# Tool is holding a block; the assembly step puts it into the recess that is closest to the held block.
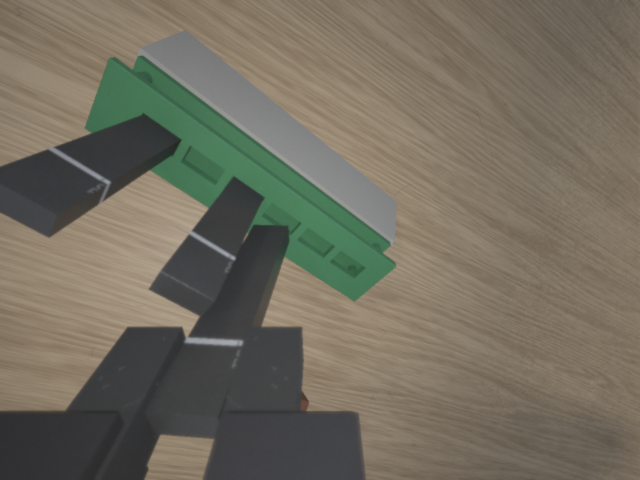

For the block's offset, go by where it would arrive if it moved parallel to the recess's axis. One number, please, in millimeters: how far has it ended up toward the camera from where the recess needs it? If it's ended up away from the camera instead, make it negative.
-3.3 mm
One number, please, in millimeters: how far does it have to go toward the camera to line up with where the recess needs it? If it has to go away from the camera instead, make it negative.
+3.3 mm
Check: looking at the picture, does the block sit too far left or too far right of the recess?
Too far left
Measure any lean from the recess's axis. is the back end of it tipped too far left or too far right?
left
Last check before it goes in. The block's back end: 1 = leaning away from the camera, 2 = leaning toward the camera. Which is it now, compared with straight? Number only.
2
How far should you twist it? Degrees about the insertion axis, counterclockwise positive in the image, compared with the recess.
-38.7
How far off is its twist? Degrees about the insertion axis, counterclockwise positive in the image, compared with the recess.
+38.7
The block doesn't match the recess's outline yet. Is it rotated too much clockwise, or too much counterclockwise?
It's rotated too much counterclockwise.
